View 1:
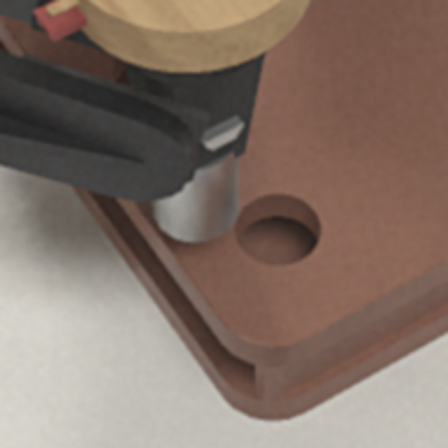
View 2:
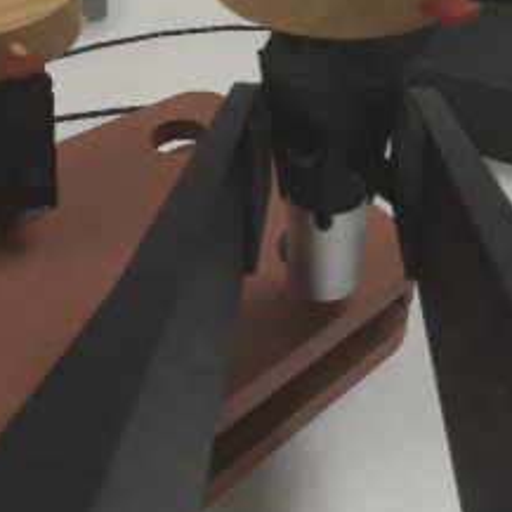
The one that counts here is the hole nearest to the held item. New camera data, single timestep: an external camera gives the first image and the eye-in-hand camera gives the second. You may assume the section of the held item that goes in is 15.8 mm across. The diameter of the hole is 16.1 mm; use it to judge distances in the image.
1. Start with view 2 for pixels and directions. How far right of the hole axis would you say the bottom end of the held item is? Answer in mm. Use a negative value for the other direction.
3.0

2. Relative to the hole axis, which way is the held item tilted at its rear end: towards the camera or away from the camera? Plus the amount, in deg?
0°

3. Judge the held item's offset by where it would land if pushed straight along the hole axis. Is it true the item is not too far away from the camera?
Yes

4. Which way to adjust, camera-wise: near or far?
Far.
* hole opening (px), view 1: (278, 229)
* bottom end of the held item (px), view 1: (196, 207)
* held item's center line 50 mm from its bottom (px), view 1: (190, 36)
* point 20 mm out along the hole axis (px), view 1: (279, 166)
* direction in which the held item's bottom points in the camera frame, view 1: [0.01, 0.62, 0.78]
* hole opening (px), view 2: (311, 246)
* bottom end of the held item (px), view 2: (323, 272)
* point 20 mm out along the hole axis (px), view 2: (313, 178)
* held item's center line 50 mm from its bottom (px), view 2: (332, 67)
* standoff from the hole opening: 7.1 mm
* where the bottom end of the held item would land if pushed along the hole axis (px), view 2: (322, 296)
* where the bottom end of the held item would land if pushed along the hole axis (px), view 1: (196, 229)
